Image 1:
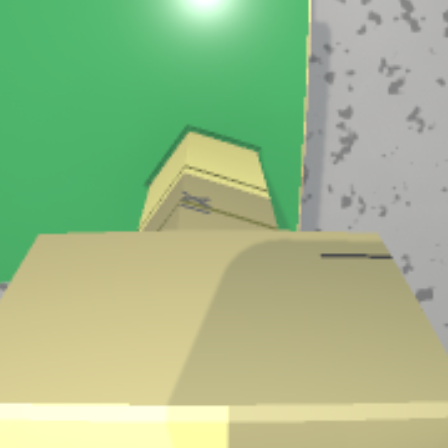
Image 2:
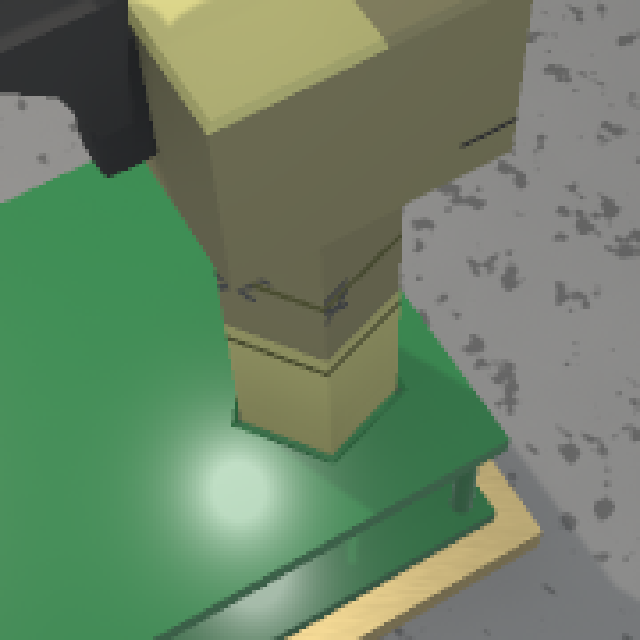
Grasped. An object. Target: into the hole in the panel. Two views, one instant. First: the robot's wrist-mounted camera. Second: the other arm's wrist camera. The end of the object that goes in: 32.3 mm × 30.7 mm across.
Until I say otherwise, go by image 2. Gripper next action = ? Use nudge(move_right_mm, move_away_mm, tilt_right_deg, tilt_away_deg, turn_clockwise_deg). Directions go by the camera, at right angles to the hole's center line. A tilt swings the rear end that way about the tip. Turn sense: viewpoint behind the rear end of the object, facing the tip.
nudge(0.0, -0.1, 0, 0, 0)
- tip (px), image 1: (208, 184)
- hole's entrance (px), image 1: (208, 184)
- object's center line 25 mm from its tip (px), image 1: (208, 217)
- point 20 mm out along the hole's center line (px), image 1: (208, 210)
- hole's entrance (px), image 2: (313, 382)
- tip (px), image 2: (313, 381)
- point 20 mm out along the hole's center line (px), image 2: (310, 332)
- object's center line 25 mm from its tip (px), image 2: (309, 318)
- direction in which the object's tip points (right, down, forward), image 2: [0.03, 0.49, 0.87]
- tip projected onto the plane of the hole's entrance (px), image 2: (313, 381)
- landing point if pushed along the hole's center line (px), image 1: (208, 184)
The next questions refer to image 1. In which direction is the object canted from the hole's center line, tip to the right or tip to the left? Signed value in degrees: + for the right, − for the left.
0
